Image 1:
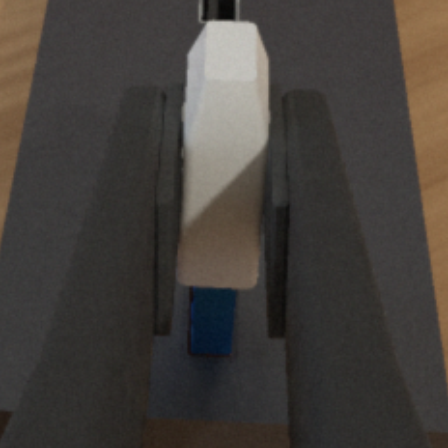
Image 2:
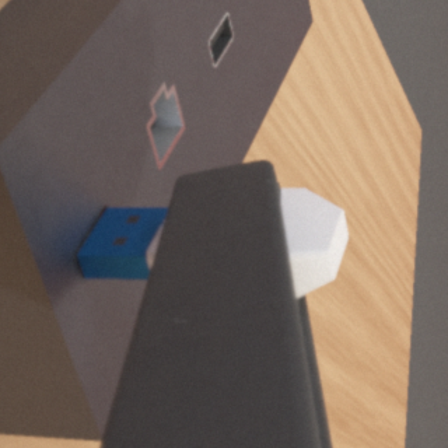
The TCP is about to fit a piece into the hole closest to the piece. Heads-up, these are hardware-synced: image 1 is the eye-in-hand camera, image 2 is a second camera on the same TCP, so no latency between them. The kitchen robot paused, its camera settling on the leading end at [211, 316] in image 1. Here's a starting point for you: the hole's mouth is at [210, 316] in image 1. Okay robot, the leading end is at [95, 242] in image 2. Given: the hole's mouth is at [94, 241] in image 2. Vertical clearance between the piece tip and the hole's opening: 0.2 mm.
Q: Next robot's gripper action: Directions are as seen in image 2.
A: It's lined up and straight, so guide it straight in.
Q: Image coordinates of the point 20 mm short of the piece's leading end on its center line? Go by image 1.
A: [221, 180]
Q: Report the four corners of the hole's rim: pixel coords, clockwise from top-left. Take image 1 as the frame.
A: [190, 276], [232, 278], [231, 358], [186, 356]
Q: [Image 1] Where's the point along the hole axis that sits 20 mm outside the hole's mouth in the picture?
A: [219, 180]
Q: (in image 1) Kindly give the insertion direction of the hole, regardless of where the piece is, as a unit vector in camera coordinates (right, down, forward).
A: [-0.05, 0.83, 0.56]
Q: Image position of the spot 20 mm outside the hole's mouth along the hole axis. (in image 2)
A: [221, 241]
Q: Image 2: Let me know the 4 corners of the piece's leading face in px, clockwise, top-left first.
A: [106, 206], [114, 230], [84, 279], [75, 255]
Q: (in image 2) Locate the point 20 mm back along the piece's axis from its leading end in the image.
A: [222, 243]
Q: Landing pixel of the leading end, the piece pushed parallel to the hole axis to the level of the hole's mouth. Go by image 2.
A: [94, 242]
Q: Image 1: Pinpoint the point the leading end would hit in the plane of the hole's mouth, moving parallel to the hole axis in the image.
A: [211, 317]
